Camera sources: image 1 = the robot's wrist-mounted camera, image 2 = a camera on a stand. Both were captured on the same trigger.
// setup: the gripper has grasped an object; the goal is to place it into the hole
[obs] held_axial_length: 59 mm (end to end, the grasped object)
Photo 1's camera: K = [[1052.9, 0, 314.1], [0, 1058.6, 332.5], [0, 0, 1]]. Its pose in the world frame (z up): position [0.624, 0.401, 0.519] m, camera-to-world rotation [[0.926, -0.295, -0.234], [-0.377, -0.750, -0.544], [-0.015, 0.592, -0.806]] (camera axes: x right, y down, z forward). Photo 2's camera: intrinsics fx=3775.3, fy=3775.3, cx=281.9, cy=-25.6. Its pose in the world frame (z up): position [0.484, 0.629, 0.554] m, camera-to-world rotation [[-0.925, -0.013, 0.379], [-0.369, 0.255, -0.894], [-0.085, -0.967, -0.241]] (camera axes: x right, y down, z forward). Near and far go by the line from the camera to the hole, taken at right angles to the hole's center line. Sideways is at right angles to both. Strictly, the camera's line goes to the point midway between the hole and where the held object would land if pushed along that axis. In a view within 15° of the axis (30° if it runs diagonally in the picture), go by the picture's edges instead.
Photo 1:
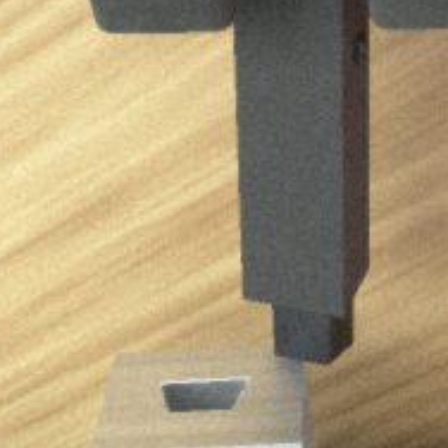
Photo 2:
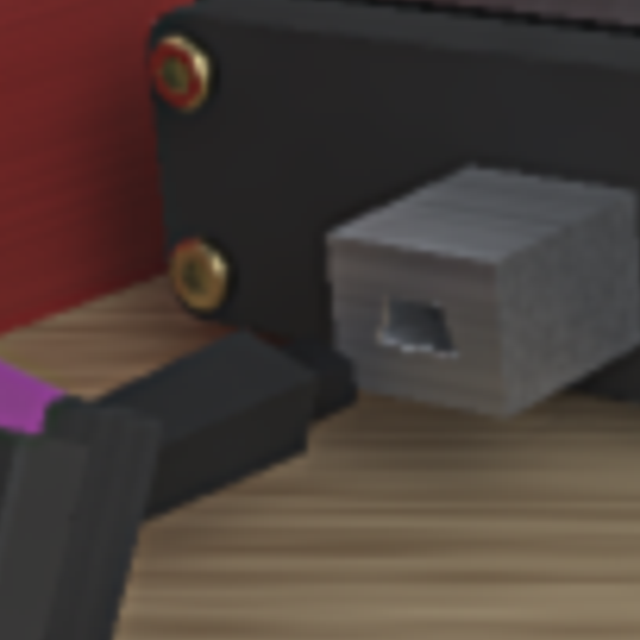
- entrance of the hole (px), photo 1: x=202, y=394
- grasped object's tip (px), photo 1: x=308, y=349
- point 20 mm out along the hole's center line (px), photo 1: x=162, y=189
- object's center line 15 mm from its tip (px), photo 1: x=305, y=200
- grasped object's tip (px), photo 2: x=330, y=365
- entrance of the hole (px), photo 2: x=415, y=325
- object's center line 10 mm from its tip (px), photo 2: x=249, y=401
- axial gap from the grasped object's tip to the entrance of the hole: 0.5 mm
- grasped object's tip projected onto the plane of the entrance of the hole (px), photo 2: x=334, y=363
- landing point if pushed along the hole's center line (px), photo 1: x=308, y=354
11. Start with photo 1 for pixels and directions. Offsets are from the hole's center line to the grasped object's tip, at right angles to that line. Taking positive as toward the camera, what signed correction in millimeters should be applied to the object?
+3.4 mm
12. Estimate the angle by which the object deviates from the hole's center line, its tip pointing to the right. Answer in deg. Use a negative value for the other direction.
-4
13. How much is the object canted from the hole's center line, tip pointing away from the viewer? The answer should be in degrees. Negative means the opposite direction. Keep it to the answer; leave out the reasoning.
1
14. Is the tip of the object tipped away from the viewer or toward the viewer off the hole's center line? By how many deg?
1° away
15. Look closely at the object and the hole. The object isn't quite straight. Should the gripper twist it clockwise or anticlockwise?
anticlockwise
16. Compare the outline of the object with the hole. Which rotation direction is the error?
Clockwise
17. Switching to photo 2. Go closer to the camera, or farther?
Closer.
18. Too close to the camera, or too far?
Too far.
